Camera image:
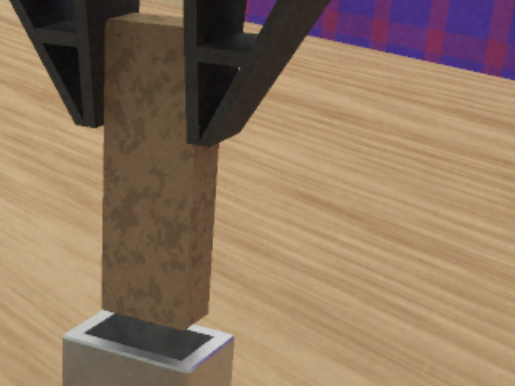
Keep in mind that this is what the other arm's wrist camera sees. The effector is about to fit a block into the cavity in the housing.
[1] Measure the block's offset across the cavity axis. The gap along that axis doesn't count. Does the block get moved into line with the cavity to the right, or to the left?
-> left
